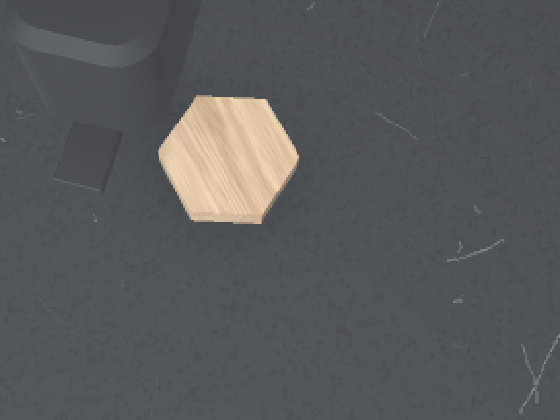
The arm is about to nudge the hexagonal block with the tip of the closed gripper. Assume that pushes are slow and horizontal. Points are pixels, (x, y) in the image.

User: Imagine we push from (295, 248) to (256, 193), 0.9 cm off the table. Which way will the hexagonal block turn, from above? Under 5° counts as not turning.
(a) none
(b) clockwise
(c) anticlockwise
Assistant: a
